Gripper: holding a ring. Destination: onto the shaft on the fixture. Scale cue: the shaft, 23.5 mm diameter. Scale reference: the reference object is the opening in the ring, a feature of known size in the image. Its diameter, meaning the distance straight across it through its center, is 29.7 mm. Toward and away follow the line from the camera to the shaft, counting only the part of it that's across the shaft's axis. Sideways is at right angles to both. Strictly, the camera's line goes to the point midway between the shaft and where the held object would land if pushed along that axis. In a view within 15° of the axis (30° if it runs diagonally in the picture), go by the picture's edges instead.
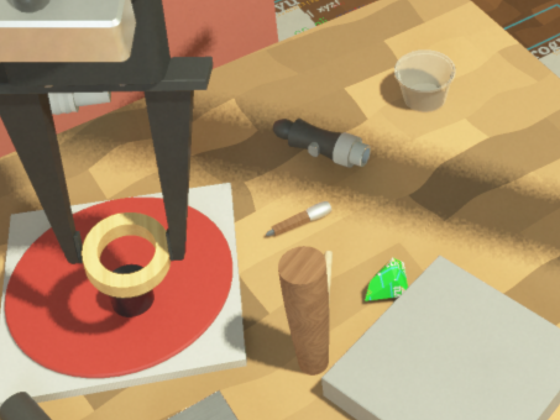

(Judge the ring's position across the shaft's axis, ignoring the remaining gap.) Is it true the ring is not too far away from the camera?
Yes

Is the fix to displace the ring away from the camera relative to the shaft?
Yes

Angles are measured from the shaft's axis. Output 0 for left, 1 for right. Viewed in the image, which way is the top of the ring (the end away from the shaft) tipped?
1

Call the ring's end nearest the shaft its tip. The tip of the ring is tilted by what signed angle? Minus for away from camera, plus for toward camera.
-12.3°

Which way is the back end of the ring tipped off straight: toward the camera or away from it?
The back end is tipped toward the camera.

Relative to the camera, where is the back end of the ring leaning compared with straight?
Toward the camera

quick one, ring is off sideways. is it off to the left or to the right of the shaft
to the right

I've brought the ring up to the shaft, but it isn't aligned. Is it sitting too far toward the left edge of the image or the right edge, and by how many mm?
The right edge, 3.4 mm

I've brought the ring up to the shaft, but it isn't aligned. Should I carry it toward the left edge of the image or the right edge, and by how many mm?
The left edge, 3.4 mm
